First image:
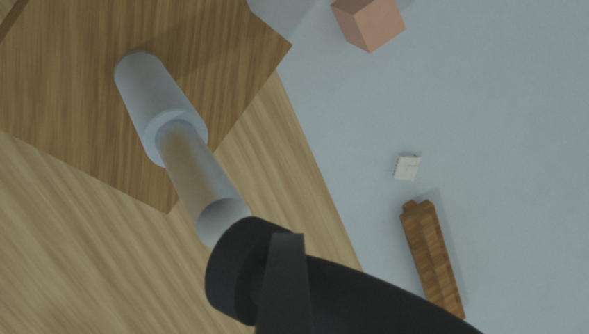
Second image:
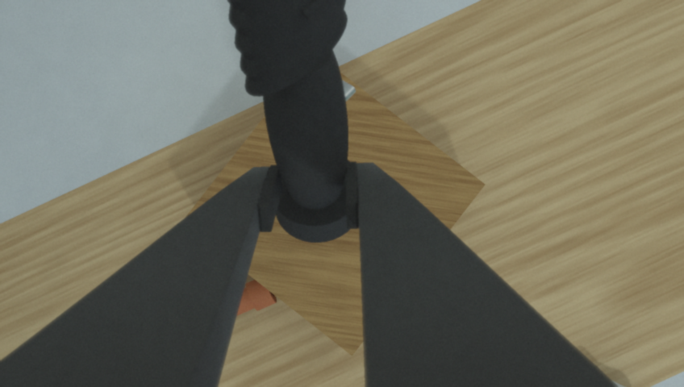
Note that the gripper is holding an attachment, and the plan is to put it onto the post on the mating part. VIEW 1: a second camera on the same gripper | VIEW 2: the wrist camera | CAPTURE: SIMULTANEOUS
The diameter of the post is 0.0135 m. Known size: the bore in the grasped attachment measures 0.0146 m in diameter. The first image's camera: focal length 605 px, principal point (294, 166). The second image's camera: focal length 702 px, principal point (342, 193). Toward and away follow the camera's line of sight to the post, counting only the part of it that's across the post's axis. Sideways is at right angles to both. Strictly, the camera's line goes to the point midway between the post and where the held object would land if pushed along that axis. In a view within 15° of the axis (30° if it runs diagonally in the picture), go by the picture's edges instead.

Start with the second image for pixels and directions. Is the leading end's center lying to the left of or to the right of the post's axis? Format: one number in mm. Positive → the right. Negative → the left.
0
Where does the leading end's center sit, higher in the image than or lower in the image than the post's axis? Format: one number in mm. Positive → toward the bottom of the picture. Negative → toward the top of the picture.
2
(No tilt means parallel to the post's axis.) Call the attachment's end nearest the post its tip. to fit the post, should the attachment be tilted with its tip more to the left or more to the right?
left
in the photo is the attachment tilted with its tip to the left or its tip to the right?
right
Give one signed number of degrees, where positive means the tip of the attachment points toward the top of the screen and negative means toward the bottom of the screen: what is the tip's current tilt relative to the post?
-31
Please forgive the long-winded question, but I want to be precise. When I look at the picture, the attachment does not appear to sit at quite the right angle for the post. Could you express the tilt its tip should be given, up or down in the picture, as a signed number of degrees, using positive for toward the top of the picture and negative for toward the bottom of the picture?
+31°
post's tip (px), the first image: (224, 223)
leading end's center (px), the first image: (238, 263)
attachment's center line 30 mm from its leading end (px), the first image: (361, 320)
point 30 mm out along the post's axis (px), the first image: (267, 299)
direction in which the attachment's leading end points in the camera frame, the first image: [-0.79, -0.26, 0.55]
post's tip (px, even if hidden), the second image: (321, 199)
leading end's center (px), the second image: (318, 204)
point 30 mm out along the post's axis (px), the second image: (315, 197)
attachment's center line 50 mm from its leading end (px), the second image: (299, 61)
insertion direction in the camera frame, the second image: [0.01, 0.02, 1.00]
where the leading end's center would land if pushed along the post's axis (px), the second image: (321, 205)
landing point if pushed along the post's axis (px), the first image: (217, 225)
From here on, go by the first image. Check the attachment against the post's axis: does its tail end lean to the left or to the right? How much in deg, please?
right, 29°
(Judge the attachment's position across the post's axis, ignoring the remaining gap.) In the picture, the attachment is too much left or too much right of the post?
Too much left
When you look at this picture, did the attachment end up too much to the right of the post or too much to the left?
left
